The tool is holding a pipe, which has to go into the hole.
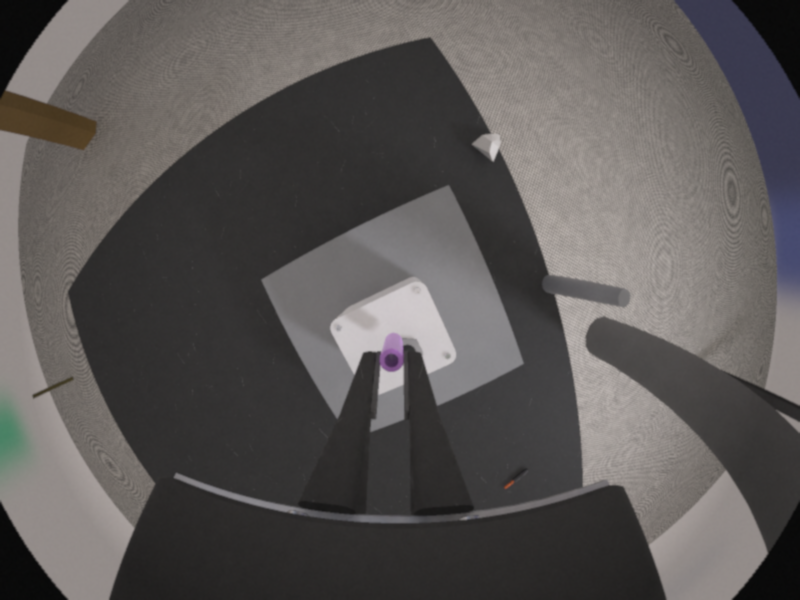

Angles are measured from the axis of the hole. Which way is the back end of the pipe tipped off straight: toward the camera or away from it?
The back end is tipped toward the camera.

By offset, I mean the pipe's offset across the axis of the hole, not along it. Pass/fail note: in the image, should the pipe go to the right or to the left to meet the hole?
To the right

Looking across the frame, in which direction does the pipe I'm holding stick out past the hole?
To the left.

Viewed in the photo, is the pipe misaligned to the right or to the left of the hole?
Left

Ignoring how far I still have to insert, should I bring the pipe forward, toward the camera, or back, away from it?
I should bring it back.

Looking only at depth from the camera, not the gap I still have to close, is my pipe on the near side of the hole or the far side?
It's on the near side.

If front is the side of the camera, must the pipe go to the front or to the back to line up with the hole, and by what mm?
To the back, 9.4 mm.
